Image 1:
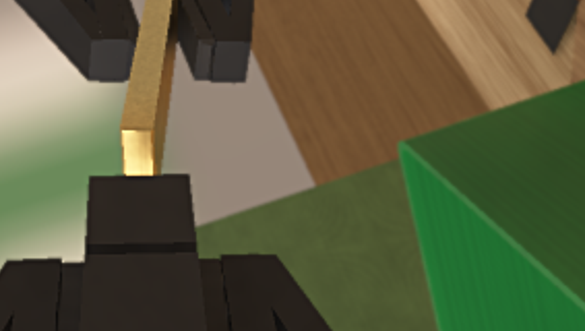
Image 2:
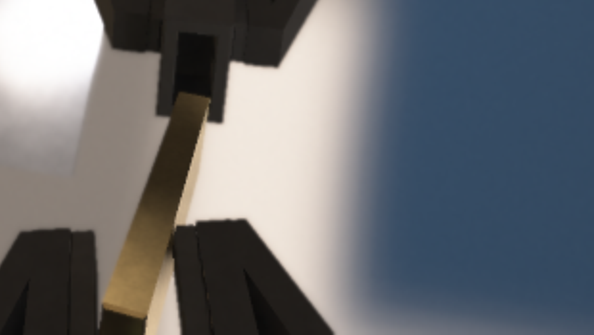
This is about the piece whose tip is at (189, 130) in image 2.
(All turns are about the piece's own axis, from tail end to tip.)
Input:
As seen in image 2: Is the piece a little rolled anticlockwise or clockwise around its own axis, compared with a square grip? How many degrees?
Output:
9° clockwise
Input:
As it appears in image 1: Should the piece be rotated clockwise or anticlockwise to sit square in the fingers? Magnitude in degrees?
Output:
9° clockwise
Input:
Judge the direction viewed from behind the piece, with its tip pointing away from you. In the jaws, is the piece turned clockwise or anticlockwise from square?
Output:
Clockwise
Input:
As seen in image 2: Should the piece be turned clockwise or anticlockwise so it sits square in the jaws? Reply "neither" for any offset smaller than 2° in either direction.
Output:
Anticlockwise
